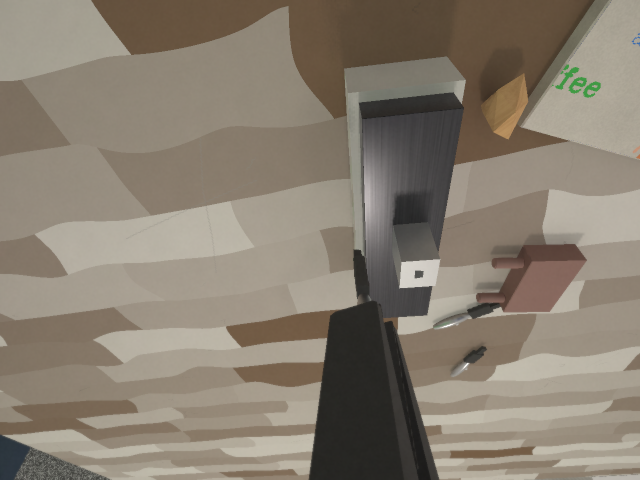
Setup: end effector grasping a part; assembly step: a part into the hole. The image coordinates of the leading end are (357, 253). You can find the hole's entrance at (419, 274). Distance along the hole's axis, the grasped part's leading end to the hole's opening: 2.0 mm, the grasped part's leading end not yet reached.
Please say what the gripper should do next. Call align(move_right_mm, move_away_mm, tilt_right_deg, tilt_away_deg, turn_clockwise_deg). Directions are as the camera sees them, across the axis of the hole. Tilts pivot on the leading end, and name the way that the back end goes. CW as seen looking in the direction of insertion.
align(19.2, 18.5, -3, 12, 0)
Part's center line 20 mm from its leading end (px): (363, 293)
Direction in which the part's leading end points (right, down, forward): [0.01, -0.53, 0.85]
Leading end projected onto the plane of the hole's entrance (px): (356, 249)
